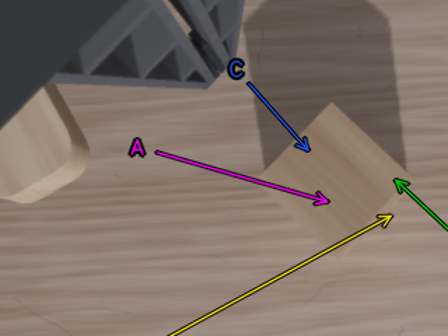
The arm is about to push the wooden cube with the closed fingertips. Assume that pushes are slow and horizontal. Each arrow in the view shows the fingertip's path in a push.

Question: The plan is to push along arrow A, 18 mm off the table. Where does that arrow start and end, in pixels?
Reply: From (156, 152) to (327, 201)

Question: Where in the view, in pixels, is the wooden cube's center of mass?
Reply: (336, 185)

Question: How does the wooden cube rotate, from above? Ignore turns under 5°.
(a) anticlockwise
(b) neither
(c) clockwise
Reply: a
